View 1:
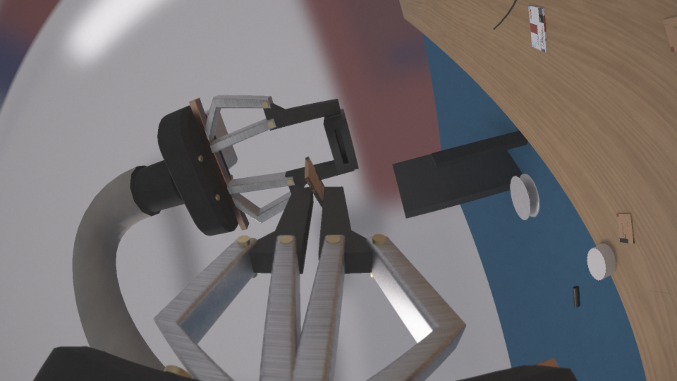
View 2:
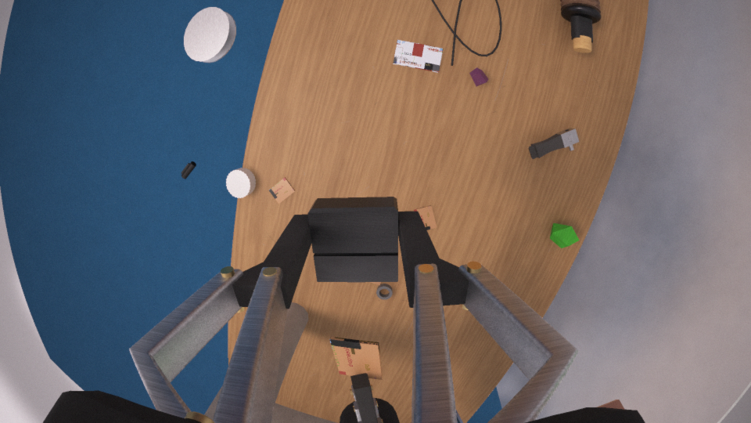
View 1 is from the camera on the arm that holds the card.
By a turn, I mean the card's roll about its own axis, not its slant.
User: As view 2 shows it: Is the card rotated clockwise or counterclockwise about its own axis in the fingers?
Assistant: Clockwise
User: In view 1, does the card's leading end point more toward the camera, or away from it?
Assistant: Away
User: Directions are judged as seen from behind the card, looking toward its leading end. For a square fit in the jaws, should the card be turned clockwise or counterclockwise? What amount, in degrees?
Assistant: 23.9° clockwise
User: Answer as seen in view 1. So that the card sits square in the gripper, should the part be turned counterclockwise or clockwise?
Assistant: Clockwise
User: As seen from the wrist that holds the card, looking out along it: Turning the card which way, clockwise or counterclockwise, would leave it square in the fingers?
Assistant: Clockwise
